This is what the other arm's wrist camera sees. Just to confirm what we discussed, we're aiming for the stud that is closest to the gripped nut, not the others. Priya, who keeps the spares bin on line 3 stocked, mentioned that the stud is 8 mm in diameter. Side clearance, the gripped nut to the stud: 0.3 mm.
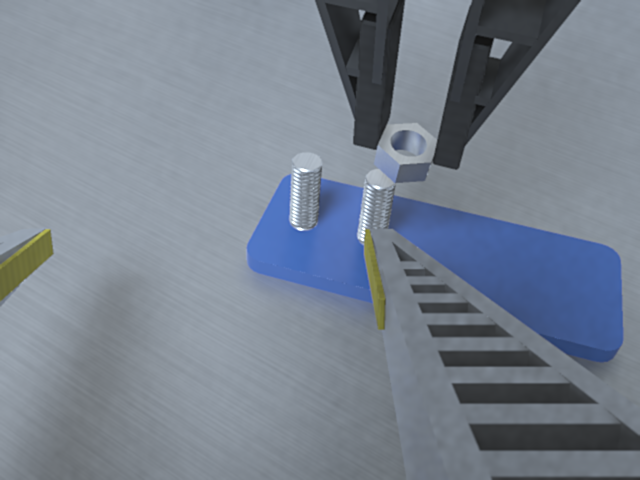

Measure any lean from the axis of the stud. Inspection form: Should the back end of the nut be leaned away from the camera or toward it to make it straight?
The back end should be leaned 8° away from the camera.
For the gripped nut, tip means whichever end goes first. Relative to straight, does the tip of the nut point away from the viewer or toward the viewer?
away
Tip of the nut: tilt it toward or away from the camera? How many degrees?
Toward, 8°
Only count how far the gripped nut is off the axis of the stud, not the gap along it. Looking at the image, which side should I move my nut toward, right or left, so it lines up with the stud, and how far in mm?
Left, 5 mm
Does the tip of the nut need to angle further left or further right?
Further right
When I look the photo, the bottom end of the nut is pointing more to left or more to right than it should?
left
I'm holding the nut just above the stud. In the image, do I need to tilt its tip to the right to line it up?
Yes
